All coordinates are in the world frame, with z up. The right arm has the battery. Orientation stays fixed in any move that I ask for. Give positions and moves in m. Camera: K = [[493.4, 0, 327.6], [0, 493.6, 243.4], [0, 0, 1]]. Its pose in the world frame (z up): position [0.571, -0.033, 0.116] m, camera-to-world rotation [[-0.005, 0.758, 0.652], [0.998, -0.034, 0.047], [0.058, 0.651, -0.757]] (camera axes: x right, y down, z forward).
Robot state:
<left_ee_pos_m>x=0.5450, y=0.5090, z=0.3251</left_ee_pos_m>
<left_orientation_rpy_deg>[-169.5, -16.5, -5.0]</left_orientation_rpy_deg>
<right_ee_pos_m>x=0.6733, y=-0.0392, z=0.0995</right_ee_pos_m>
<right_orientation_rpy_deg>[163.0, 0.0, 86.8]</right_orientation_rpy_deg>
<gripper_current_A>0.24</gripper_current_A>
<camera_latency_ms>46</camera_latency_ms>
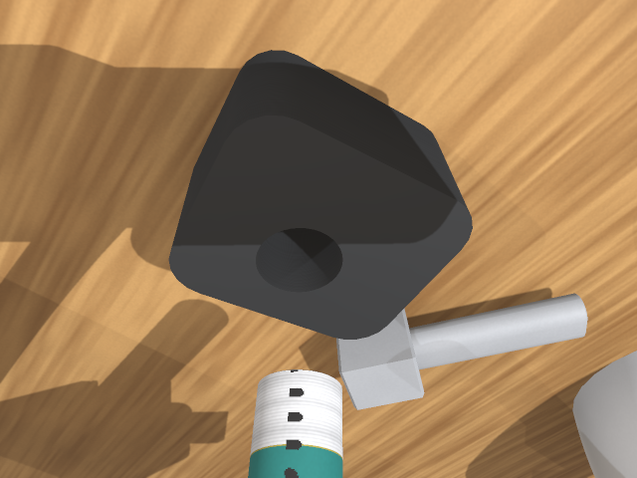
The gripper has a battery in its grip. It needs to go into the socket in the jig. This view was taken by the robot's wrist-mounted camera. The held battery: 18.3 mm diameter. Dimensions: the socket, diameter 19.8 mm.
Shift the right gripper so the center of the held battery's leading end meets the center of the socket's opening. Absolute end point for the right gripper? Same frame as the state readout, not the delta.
x=0.6560, y=-0.0385, z=0.0782
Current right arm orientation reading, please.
[163.0, 0.0, 86.8]
